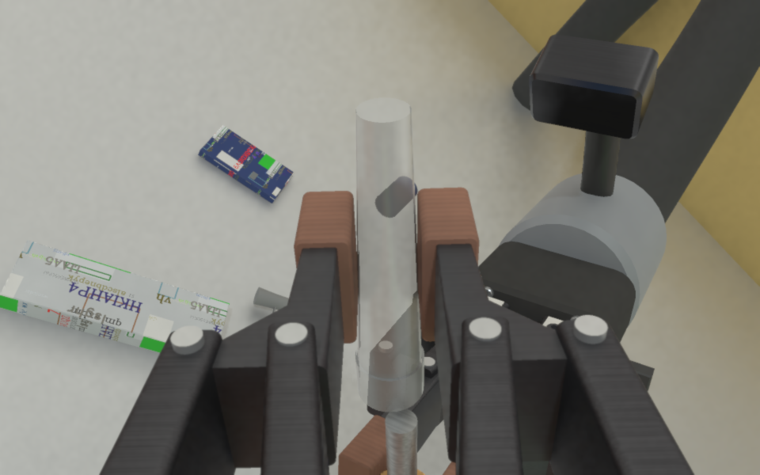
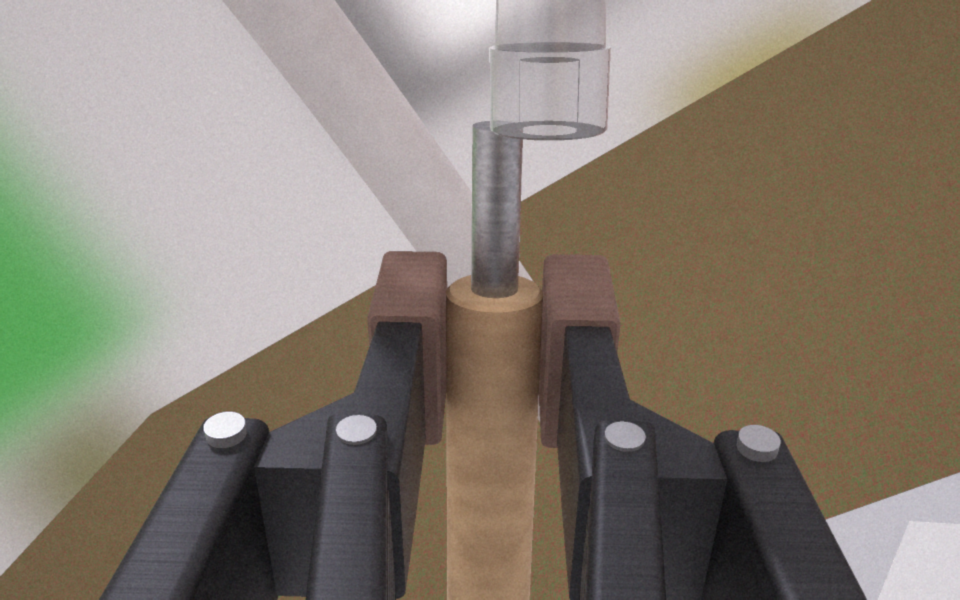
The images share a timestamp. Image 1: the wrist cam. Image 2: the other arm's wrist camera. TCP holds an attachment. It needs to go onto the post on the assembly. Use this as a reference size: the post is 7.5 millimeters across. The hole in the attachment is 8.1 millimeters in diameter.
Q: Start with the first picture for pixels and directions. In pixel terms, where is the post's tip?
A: [401, 420]
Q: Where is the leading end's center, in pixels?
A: [390, 386]
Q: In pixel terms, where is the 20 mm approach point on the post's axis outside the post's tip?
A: [400, 358]
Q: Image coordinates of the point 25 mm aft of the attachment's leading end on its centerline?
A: [388, 310]
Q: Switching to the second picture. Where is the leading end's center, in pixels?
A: [548, 130]
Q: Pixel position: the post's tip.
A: [497, 125]
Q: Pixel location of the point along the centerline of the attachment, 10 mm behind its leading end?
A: [549, 55]
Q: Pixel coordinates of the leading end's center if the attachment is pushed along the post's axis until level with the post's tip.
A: [548, 137]
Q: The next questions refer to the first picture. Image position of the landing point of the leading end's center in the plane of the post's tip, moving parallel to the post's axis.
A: [390, 389]
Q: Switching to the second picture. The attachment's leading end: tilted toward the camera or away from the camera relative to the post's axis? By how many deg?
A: toward, 2 degrees
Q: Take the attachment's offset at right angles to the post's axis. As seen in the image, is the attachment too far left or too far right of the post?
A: Too far right
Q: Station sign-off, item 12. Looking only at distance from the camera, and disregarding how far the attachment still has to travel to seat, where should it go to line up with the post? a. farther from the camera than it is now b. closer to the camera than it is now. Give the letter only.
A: a
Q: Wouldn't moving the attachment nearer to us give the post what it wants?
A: No
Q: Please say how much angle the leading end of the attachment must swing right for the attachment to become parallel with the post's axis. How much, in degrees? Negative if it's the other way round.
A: -1
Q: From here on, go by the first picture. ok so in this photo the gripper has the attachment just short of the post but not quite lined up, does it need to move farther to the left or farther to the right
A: farther to the right
